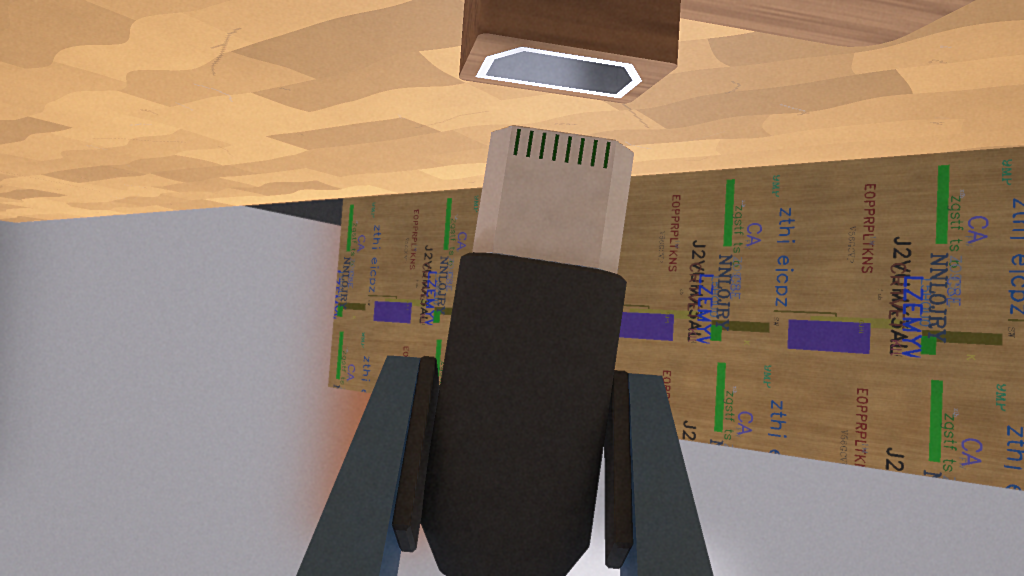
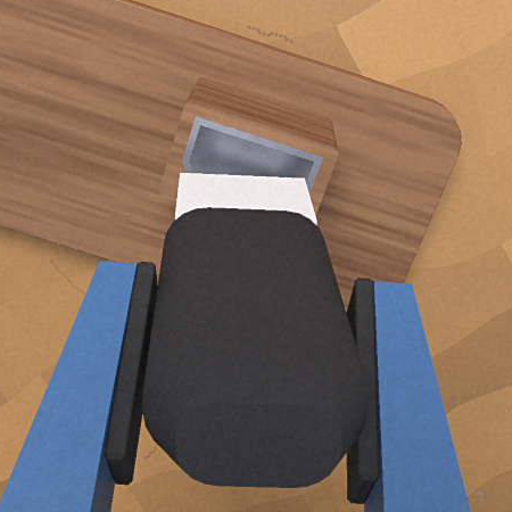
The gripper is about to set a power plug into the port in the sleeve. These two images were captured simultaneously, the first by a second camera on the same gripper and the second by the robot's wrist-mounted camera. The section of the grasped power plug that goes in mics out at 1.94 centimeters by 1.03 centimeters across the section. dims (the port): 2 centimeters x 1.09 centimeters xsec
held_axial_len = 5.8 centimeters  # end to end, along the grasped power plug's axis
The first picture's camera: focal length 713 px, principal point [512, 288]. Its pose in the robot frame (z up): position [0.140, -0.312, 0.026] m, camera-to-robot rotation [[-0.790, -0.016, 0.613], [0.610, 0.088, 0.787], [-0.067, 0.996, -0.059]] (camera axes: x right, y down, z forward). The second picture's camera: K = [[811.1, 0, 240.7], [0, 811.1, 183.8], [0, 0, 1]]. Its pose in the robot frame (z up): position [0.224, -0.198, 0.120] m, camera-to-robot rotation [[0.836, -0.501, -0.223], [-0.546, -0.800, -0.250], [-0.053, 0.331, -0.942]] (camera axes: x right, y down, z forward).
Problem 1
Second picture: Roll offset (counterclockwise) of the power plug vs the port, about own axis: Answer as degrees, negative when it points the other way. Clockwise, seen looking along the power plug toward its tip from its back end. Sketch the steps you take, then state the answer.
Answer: Across its tip, its midline runs from [179, 202] to [301, 208]
Matched to the port, that would run from [181, 188] to [298, 221]
So it's rolled about 14° counterclockwise
Final answer: 14
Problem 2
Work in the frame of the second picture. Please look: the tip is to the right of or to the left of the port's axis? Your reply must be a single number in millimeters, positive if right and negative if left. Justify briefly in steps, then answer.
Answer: Tip at [240, 205], port at [247, 172]
Gap along the axis ≈ 10.5 mm
Pushed straight in, it lands at [243, 183]
Its miss has a component of 2.0 px left
Scale that way ≈ 5.88 px/mm
Offset = 2.0 / 5.88 = 0.3 mm
Final answer: -0.3
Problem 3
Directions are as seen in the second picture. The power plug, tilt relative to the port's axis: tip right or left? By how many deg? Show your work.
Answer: Tip at [240, 205]
50 mm back along its center line: [255, 395]
If it were straight, that would be at [213, 382]
The difference has a component of 43.0 px right
At about 9.94 px/mm, that's 43.0 / 9.94 = 4.3 mm
Its back end leans asin(4.3 / 50) = 5° that way, so its tip points left
Final answer: left, 5°
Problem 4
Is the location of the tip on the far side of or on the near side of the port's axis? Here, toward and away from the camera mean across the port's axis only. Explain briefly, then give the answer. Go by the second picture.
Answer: The second picture: tip at [240, 205], port at [247, 172]
The first picture: tip at [562, 143], port at [562, 72]
Let g be the gap along the axis, d the offset away from the second picture's camera, and s the offset to the right in the second picture
s ≈ -0.3 mm
In the second picture it looks 5.3 mm out along the axis: 0.32 g + 0.95 d = 5.3
In the first picture it looks 9.2 mm out along the axis: 0.94 g - 0.35 d - 0.04 s = 9.2
Solving: g = 10.5 mm, d = 2.0 mm
Final answer: far side
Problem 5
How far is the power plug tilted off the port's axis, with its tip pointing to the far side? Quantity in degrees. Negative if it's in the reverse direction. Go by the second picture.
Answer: -1
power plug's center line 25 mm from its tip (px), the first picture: [535, 324]
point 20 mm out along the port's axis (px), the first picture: [553, 214]
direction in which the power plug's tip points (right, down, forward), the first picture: [0.15, -0.99, 0.08]
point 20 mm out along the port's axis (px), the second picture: [241, 215]
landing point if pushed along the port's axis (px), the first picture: [567, 67]
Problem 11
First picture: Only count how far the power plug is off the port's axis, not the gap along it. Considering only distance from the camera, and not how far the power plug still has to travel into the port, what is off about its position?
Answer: It is too close to the camera
